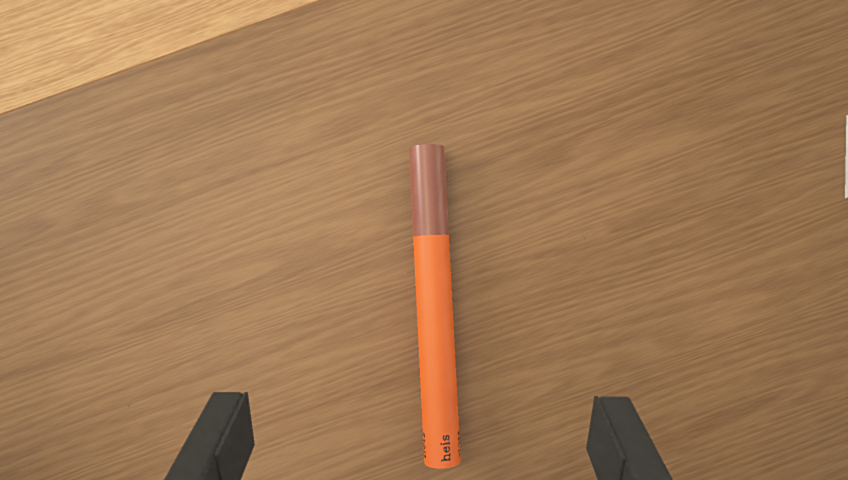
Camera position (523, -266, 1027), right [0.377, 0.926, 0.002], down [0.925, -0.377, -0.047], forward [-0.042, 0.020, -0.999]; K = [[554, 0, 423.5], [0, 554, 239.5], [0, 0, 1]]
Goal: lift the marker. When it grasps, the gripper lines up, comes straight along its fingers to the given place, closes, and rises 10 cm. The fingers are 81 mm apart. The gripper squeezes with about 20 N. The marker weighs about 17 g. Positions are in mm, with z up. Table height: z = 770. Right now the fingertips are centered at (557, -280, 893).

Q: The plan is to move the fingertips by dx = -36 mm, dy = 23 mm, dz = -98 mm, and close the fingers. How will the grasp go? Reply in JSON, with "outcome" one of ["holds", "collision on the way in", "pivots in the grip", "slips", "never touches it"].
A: {"outcome": "never touches it"}

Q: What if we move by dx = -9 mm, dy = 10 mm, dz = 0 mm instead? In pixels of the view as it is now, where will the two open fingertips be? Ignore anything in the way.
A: (277, 368) and (614, 372)
